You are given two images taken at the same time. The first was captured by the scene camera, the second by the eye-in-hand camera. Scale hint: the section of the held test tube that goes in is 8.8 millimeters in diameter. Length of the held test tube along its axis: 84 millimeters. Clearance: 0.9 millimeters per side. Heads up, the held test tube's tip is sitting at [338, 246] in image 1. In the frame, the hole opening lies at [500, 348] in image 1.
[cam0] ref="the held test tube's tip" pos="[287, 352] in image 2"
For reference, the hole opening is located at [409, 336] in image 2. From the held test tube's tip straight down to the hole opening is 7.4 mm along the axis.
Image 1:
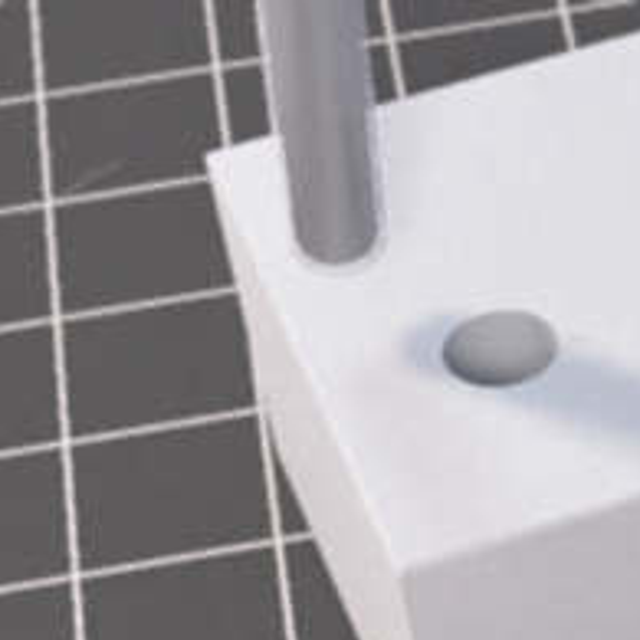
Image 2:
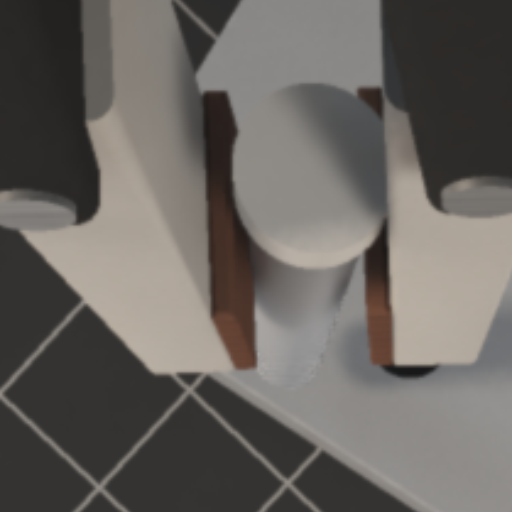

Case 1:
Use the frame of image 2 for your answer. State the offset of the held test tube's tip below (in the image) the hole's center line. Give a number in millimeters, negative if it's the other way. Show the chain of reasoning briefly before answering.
Tip at [287, 352], hole at [409, 336]
Gap along the axis ≈ 7.4 mm
Pushed straight in, it lands at [291, 360]
Its miss has a component of 24.4 px toward the bottom of the picture
Scale that way ≈ 8.05 px/mm
Offset = 24.4 / 8.05 = 3.0 mm
=> 3.0
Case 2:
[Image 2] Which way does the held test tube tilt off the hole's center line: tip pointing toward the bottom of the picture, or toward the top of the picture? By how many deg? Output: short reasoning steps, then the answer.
Tip at [287, 352]
50 mm back along its center line: [299, 272]
If it were straight, that would be at [242, 274]
The difference has a component of 3.1 px toward the top of the picture
At about 11.78 px/mm, that's 3.1 / 11.78 = 0.3 mm
Its top leans asin(0.3 / 50) = 0° that way
=> 0°
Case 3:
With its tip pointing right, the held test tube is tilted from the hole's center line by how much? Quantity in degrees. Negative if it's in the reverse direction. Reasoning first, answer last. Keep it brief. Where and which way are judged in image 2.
Tip at [287, 352]
50 mm back along its center line: [299, 272]
If it were straight, that would be at [242, 274]
The difference has a component of 56.5 px right
At about 11.54 px/mm, that's 56.5 / 11.54 = 4.9 mm
Its top leans asin(4.9 / 50) = 6° that way, so its tip points left
=> -6
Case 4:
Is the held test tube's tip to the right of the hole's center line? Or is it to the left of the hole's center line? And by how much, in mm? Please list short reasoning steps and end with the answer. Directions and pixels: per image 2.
Tip at [287, 352], hole at [409, 336]
Gap along the axis ≈ 7.4 mm
Pushed straight in, it lands at [291, 360]
Its miss has a component of 118.2 px left
Scale that way ≈ 7.91 px/mm
Offset = 118.2 / 7.91 = 14.9 mm
=> left, 14.9 mm
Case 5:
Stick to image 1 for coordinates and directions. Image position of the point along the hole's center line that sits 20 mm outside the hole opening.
[469, 169]
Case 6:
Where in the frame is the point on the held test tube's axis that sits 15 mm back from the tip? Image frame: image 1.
[322, 115]
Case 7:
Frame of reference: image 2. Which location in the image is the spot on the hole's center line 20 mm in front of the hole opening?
[410, 310]
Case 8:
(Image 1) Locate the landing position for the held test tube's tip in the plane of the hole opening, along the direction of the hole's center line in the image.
[351, 310]
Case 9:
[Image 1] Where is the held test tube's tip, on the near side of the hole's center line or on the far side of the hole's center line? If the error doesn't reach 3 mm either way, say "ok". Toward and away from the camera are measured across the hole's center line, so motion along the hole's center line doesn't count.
far side
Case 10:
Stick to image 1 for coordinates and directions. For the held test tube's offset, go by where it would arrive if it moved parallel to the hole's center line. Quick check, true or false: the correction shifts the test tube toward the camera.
True
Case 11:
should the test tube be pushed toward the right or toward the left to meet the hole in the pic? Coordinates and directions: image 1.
toward the right
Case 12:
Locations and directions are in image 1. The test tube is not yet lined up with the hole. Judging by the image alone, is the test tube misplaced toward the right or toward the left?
Toward the left
